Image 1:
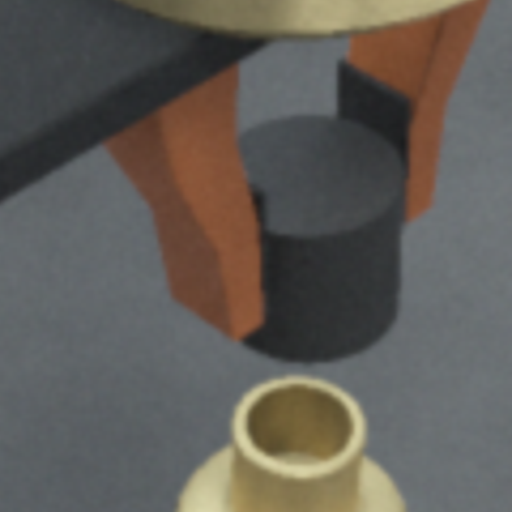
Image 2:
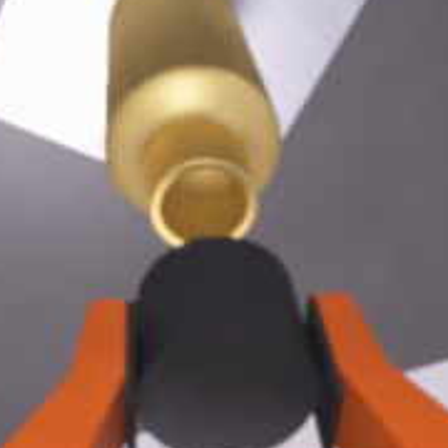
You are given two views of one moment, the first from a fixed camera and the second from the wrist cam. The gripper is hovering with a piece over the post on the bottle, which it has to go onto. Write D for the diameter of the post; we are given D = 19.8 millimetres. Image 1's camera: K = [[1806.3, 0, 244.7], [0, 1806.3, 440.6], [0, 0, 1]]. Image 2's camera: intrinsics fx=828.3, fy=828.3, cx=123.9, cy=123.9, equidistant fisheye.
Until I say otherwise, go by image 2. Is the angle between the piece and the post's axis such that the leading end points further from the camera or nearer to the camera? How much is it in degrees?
Further, 4°
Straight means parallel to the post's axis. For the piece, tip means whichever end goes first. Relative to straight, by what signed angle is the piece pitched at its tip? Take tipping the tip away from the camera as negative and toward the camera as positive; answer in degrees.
-4°
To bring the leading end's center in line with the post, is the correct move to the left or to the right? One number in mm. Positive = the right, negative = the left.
0.7
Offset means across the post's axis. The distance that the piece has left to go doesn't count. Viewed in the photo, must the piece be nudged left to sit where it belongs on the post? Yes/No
No
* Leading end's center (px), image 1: (309, 302)
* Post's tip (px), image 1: (299, 424)
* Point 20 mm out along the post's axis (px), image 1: (306, 329)
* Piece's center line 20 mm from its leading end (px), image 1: (308, 187)
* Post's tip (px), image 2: (204, 208)
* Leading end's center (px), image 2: (215, 302)
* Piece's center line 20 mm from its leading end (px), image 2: (226, 387)
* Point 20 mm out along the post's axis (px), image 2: (215, 274)
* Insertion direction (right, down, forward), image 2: [-0.01, -0.45, 0.89]
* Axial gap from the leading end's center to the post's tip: 26.1 mm
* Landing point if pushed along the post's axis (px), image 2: (200, 211)
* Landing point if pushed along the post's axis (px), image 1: (300, 429)
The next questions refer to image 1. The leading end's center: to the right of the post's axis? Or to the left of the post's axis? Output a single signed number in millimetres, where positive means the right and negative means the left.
0.2
